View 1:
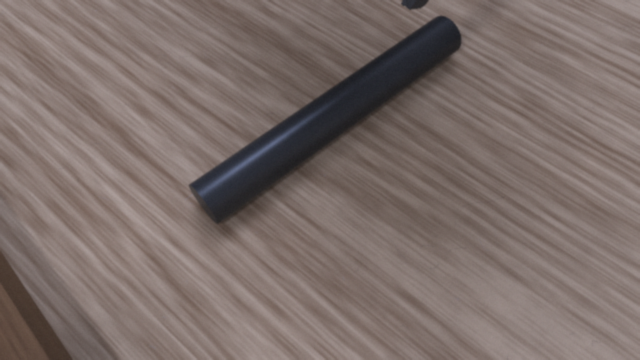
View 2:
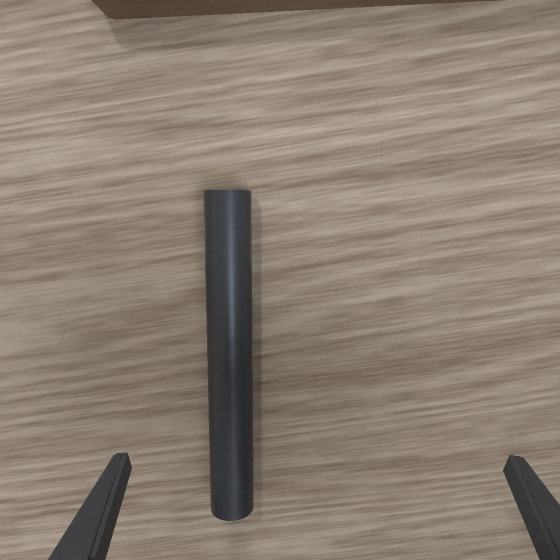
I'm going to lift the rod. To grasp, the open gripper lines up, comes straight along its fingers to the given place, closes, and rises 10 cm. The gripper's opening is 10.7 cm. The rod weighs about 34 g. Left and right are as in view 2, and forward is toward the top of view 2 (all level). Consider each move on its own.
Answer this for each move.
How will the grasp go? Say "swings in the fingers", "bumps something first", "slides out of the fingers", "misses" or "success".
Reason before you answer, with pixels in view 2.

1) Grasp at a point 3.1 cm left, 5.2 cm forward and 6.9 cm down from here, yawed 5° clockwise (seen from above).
Open fingertips: [101, 239] and [362, 263]
Their height above the table: 0.7 cm
Way in: clear.
The fingers overlap it by 1.5 cm from their tips.
Width at the pads: 1.9 cm
Once gripped, the pads press on it about 5° from head-on.
Weight: about 34 g
Center of mass: [230, 357]
The pads can hold that.
Answer: success

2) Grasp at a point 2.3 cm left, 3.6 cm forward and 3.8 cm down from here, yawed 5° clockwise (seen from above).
Open fingertips: [92, 294] and [396, 322]
Their height above the table: 3.8 cm
Way in: clear.
Between the pads: nothing. They close 1.9 cm short of it.
Answer: misses
